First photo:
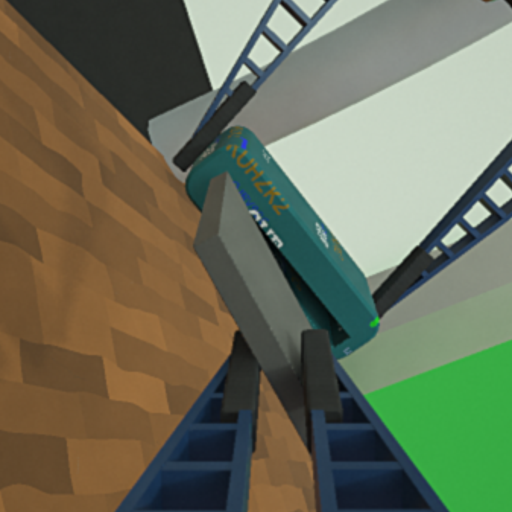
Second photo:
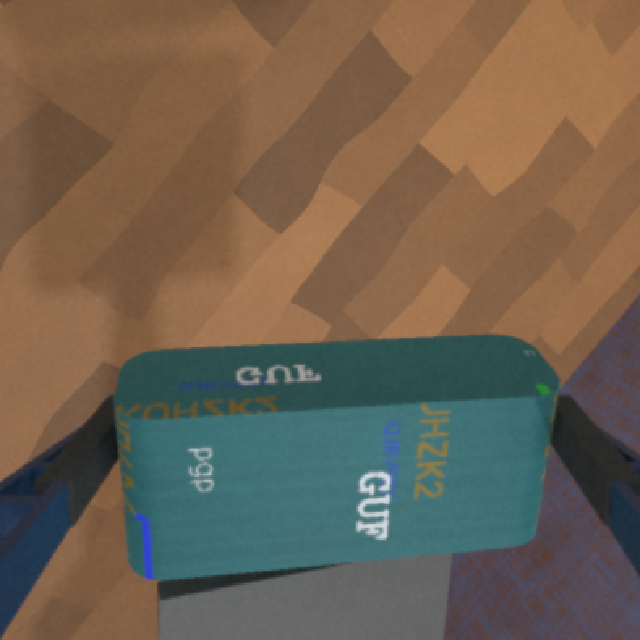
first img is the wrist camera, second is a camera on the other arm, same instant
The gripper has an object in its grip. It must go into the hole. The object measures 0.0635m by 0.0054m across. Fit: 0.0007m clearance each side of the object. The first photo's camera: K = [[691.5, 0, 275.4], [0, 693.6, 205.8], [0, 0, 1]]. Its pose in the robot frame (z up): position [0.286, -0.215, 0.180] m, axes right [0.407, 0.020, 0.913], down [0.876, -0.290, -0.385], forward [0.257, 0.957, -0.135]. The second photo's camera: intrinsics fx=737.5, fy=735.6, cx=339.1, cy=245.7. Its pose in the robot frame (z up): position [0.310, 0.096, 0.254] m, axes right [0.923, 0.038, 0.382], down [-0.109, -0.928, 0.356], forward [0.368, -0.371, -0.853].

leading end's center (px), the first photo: (269, 268)
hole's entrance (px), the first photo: (281, 269)
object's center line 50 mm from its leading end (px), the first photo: (278, 332)
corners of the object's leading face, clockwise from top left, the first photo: (210, 179), (227, 170), (325, 352), (309, 360)
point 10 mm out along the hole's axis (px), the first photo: (281, 281)
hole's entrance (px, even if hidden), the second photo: (343, 512)
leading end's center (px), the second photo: (313, 560)
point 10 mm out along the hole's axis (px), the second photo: (341, 550)
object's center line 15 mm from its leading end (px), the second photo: (310, 619)
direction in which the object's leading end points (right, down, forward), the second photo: [0.05, -0.96, -0.26]
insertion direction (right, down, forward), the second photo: [0.03, -0.93, -0.36]
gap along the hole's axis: 11.8 mm
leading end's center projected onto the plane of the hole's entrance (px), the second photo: (314, 515)
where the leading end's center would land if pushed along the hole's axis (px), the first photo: (270, 254)
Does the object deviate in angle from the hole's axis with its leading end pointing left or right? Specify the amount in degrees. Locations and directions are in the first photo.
left, 3°
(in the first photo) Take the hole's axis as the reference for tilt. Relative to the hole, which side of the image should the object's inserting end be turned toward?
Right
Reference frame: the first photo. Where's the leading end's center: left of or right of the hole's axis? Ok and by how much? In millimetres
left, 3.6 mm
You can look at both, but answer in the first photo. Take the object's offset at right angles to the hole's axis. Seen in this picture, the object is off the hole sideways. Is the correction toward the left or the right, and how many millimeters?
Toward the right, 3.6 mm
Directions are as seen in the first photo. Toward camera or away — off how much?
4.8 mm toward the camera.
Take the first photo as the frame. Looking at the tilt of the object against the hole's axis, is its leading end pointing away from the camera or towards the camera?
away
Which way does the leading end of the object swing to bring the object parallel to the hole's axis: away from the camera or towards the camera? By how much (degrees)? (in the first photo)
towards, 5°
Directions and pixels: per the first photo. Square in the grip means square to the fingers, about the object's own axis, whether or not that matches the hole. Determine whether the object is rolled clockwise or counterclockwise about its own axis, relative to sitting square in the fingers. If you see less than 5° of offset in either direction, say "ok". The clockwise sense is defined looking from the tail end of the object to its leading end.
counterclockwise
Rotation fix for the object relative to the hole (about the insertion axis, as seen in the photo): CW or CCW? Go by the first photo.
CCW
